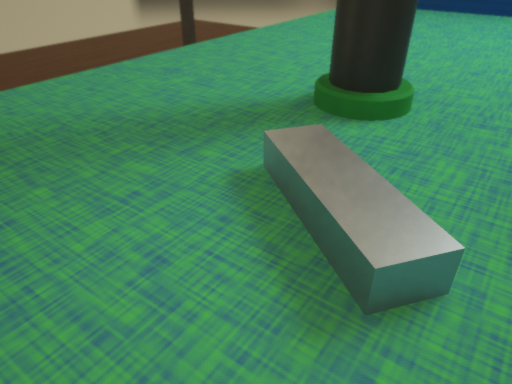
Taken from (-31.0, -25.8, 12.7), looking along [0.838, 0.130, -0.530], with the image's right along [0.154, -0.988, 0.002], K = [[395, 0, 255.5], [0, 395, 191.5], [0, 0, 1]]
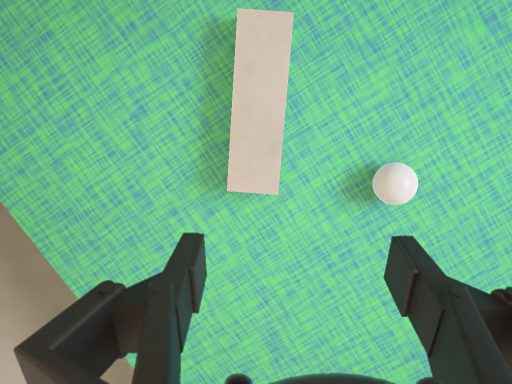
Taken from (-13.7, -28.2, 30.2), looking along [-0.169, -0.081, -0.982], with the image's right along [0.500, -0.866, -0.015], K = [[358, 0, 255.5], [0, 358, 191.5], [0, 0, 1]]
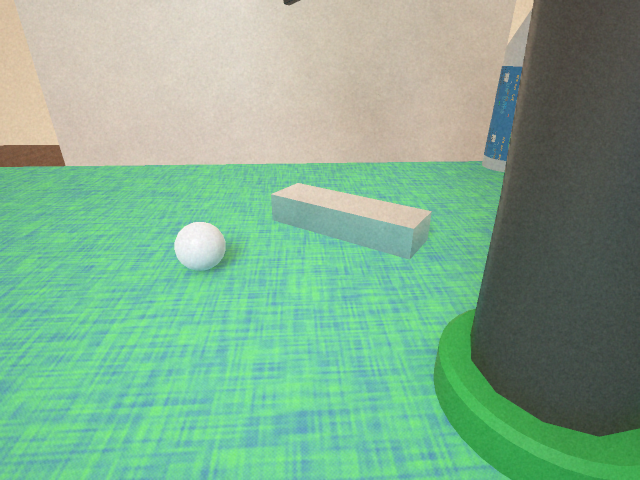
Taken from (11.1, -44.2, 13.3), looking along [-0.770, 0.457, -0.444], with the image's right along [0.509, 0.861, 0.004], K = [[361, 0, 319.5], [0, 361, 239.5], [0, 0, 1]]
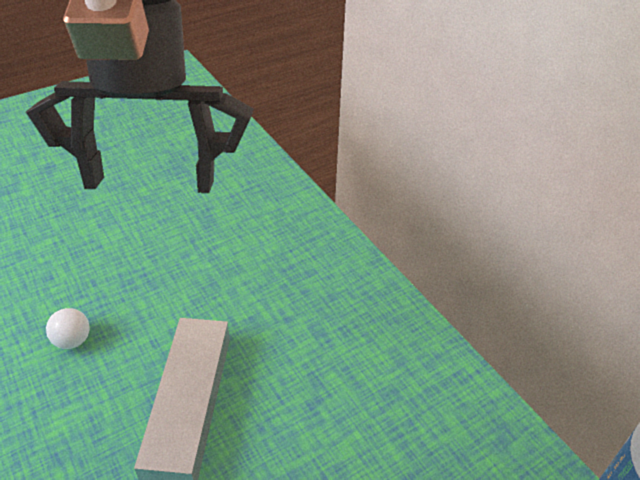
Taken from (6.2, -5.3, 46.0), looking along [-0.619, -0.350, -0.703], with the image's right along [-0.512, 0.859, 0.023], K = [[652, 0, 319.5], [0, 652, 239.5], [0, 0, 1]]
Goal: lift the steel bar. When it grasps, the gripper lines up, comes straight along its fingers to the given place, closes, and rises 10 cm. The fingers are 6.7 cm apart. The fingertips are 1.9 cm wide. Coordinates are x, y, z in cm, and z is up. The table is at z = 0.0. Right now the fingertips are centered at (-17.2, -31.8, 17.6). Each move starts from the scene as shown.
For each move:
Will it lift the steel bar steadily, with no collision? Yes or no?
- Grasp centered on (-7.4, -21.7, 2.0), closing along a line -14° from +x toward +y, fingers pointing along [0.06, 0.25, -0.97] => No
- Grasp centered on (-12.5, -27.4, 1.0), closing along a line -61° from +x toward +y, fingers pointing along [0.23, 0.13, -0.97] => Yes
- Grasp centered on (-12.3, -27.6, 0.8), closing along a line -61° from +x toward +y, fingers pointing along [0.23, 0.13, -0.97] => Yes
